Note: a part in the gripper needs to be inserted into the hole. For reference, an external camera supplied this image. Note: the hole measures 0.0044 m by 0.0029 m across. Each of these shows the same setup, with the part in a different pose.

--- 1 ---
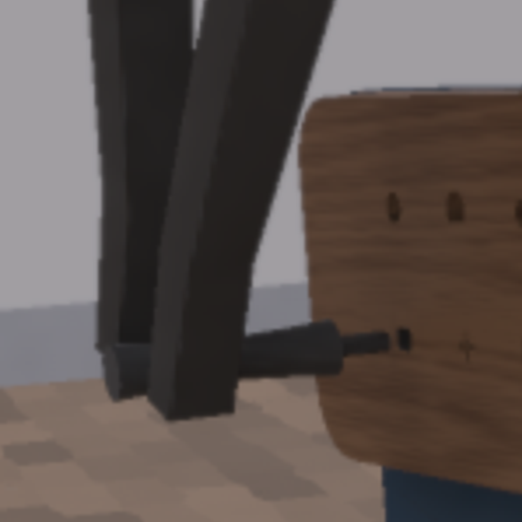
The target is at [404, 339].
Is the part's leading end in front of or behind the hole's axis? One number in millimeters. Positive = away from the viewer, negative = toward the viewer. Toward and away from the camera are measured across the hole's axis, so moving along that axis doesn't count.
3.5
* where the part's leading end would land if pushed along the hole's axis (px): [393, 340]
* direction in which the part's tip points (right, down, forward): [0.97, -0.08, 0.23]

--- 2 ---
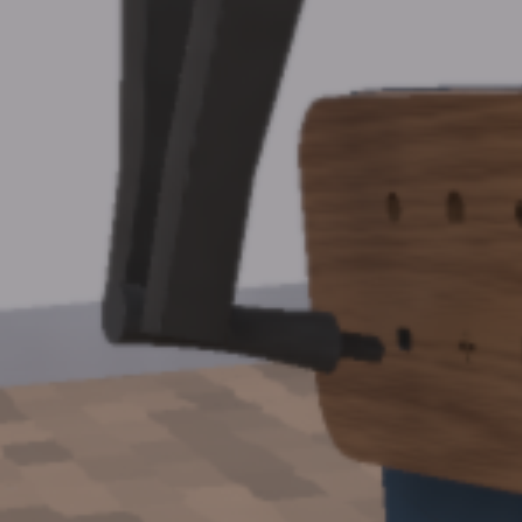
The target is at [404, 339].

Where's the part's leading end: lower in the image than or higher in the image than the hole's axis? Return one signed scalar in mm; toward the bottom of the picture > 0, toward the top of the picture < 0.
1.0

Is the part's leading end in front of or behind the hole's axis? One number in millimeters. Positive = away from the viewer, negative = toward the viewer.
1.3
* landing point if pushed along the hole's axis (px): [401, 347]
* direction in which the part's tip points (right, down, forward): [0.93, 0.18, 0.32]

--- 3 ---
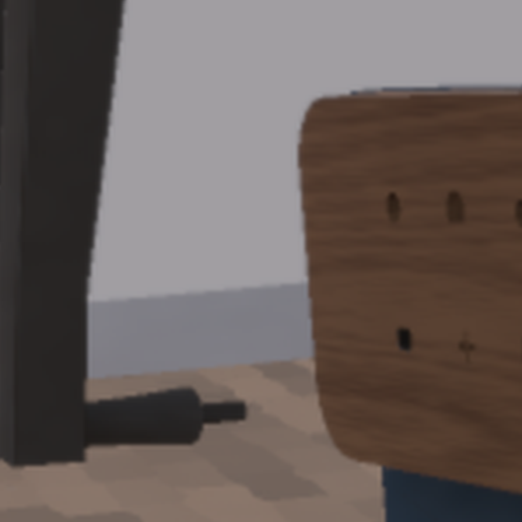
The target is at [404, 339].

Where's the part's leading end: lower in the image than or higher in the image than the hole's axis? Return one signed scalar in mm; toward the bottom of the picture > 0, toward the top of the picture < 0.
6.8
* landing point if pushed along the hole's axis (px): [407, 389]
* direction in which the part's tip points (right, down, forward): [0.92, -0.02, 0.39]

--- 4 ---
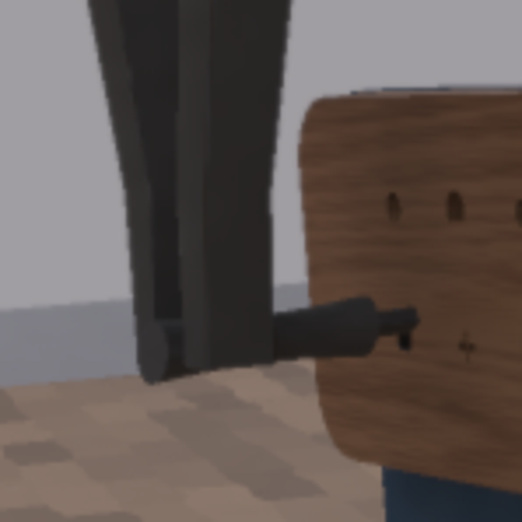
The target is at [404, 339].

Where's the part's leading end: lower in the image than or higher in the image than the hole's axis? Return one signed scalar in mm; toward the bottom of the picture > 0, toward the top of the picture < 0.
-2.5

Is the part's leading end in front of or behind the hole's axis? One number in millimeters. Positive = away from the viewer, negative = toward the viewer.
-6.5
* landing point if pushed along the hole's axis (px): [422, 318]
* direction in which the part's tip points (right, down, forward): [0.90, -0.05, 0.43]

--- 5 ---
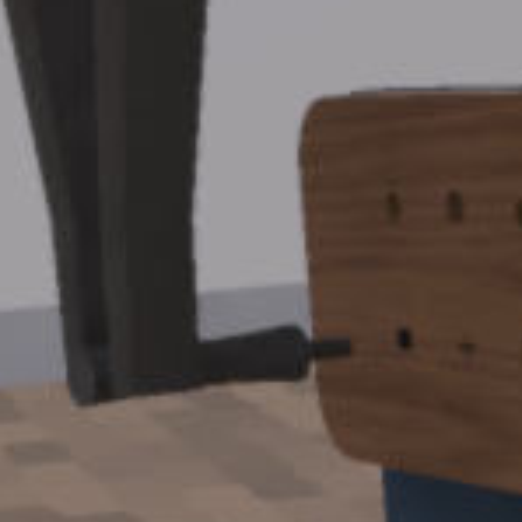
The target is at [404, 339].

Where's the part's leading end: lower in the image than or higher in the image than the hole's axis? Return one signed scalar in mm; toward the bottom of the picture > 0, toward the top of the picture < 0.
0.0

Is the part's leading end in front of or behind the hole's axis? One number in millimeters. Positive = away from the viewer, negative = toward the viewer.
0.0
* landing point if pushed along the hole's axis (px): [404, 339]
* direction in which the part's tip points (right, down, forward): [0.92, -0.05, 0.38]

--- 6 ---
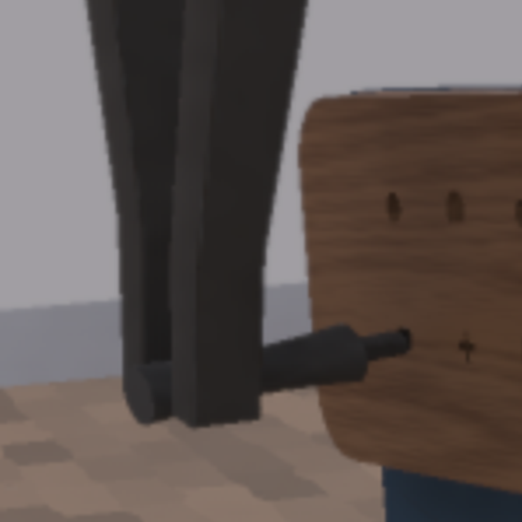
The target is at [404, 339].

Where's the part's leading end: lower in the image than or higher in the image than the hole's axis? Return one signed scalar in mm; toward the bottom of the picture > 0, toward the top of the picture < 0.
0.3

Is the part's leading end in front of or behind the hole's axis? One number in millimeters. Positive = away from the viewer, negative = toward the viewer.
-3.1
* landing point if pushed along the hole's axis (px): [414, 340]
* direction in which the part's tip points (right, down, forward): [0.92, -0.13, 0.38]

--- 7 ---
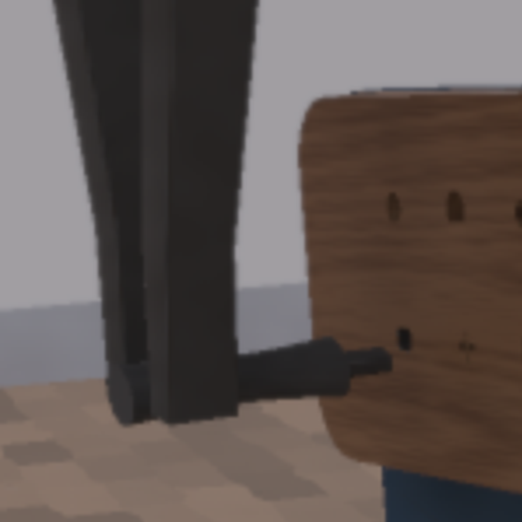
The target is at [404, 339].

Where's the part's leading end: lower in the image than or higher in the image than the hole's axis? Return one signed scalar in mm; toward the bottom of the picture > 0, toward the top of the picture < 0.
2.4
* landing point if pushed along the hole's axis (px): [405, 356]
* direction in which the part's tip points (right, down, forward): [0.93, -0.07, 0.35]

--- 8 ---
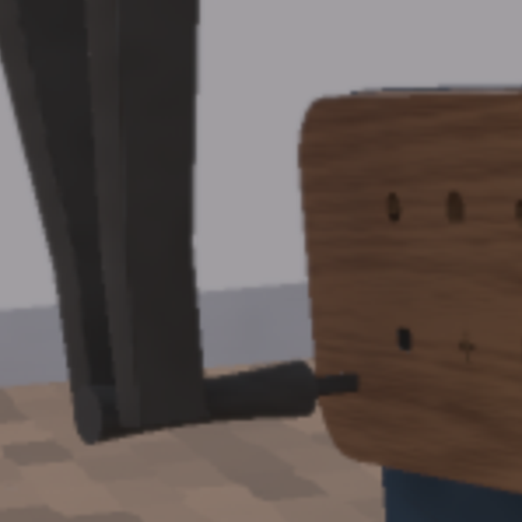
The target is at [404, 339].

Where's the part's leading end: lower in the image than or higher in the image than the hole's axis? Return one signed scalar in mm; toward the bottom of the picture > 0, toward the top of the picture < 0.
4.9

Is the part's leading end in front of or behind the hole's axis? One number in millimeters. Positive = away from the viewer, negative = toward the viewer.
1.0
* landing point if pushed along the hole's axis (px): [406, 375]
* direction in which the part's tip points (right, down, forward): [0.92, -0.05, 0.38]
